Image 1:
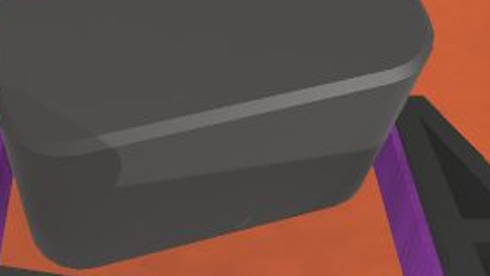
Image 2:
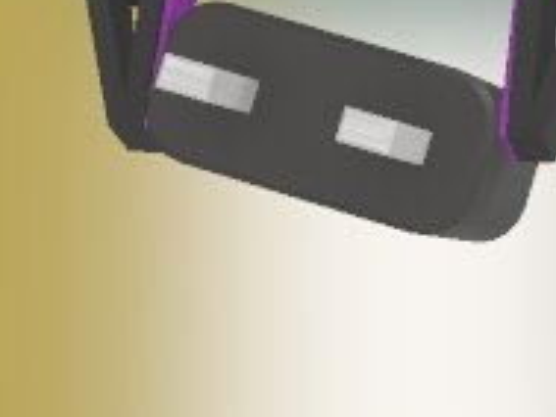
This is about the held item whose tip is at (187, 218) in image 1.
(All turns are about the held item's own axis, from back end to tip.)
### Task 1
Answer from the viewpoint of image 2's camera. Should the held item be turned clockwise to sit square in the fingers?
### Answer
No
